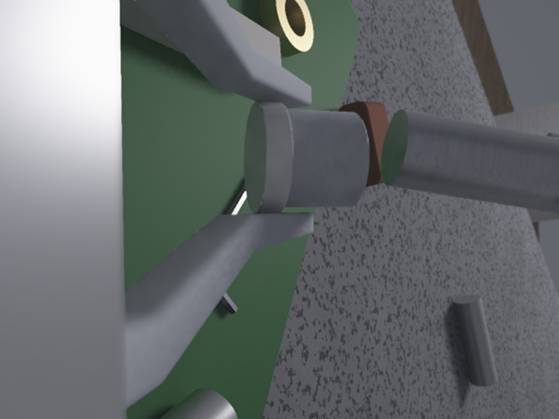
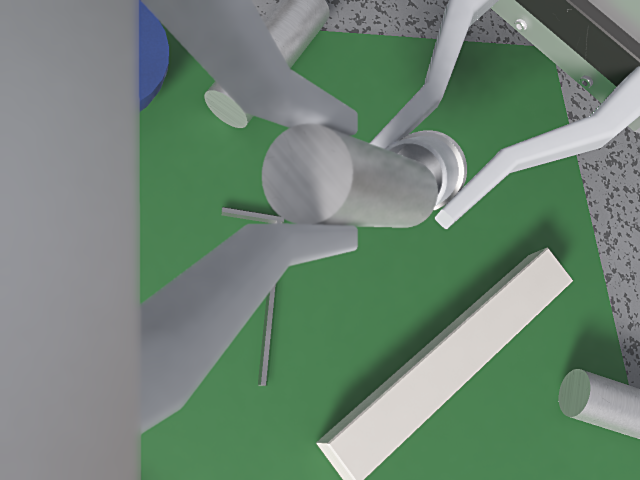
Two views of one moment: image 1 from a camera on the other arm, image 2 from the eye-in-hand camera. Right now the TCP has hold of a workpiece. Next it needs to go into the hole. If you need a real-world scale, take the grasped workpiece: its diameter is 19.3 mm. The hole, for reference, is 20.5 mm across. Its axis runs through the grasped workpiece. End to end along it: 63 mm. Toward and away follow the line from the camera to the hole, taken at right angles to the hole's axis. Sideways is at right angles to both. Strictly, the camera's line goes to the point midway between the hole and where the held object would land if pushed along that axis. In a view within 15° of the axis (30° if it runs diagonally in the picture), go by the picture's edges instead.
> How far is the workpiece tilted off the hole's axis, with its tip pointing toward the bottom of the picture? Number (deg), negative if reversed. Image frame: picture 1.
-8
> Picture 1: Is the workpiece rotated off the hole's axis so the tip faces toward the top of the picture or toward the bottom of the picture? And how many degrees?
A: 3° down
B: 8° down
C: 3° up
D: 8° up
D
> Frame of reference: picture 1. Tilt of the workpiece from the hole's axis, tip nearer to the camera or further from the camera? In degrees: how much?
Further, 8°
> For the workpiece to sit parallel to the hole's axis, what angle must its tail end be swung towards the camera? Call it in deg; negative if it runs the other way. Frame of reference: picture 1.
-8
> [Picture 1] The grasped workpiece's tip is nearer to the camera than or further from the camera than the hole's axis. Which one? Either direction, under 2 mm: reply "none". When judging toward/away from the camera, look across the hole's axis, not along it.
none
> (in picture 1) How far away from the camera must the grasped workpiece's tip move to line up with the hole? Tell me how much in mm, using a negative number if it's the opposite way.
-1
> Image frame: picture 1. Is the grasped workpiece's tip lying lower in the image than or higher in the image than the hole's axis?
Higher
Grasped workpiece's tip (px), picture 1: (393, 147)
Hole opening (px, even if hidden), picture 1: (351, 160)
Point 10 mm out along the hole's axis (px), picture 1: (388, 161)
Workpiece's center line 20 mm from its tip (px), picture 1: (468, 160)
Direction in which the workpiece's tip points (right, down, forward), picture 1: [-0.98, -0.15, -0.14]
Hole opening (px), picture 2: (408, 177)
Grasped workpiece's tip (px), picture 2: (404, 193)
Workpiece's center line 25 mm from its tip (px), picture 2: (373, 187)
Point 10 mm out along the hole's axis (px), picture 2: (399, 181)
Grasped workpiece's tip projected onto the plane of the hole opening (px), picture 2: (415, 188)
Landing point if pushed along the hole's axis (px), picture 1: (349, 146)
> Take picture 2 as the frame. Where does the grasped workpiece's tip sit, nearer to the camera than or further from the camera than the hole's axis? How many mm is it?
Nearer, 1 mm
